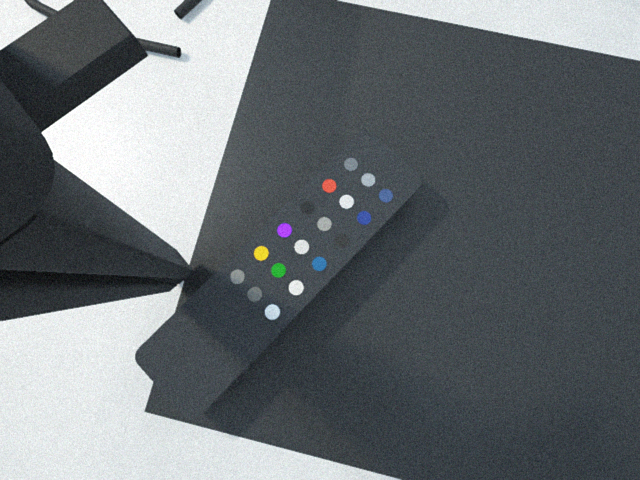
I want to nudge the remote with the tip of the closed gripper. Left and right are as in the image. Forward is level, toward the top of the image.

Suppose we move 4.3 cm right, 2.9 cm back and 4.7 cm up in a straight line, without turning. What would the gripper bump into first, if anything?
Nothing
